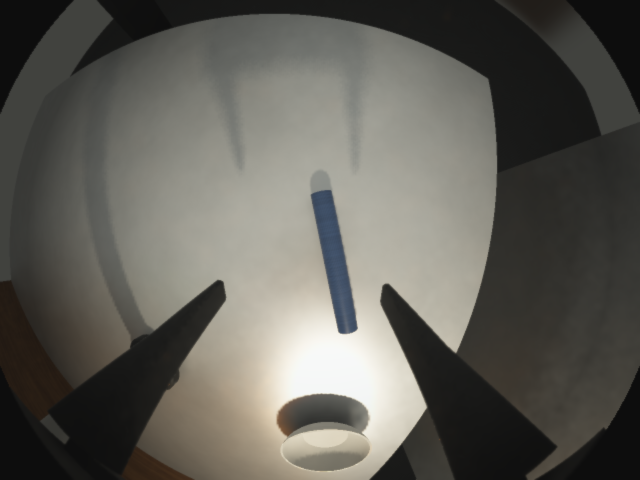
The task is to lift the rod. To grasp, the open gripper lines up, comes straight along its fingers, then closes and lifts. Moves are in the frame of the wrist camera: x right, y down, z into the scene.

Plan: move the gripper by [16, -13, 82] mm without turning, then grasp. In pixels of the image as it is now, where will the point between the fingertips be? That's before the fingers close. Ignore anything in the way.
[324, 260]

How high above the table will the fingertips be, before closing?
9 mm

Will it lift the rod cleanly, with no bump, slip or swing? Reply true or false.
true

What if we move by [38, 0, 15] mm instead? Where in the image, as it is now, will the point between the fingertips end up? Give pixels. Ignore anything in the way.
[357, 288]

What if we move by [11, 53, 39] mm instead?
[318, 340]
